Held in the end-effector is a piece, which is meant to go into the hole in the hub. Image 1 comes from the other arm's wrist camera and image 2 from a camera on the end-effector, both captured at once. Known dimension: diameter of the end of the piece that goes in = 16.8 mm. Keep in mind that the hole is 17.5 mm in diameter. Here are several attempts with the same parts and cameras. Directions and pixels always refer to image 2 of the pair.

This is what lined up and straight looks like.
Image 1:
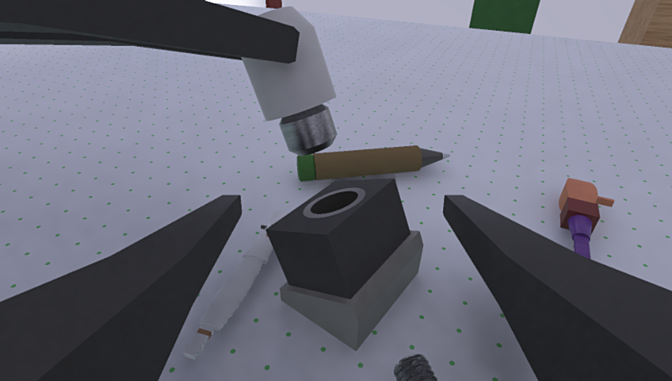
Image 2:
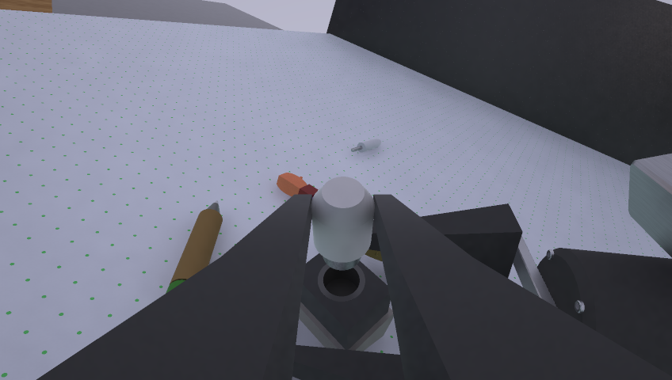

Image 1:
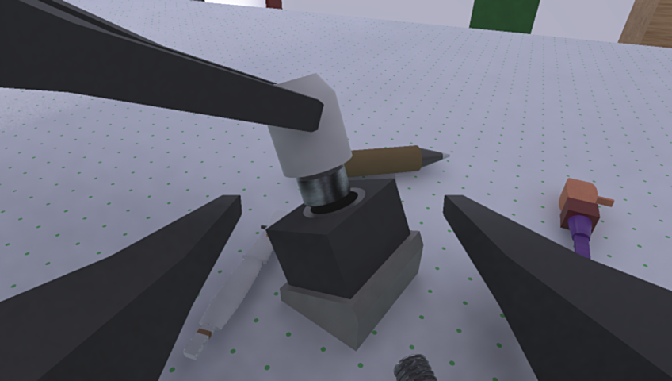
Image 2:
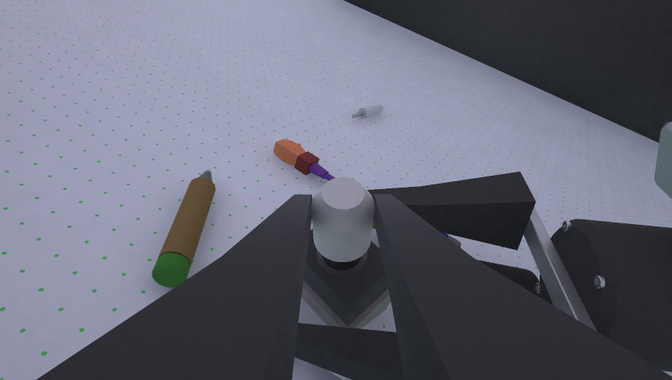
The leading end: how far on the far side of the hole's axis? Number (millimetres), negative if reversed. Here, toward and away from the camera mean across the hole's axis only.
-1.6

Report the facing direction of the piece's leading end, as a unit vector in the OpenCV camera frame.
[0.00, 0.66, 0.75]
